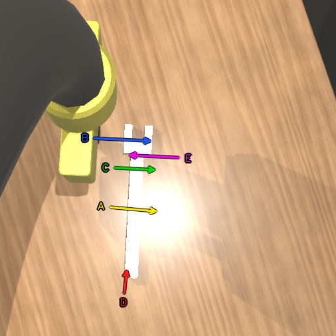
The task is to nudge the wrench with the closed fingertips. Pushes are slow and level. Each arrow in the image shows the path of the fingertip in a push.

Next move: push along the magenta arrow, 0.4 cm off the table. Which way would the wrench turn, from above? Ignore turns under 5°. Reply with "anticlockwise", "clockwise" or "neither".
anticlockwise
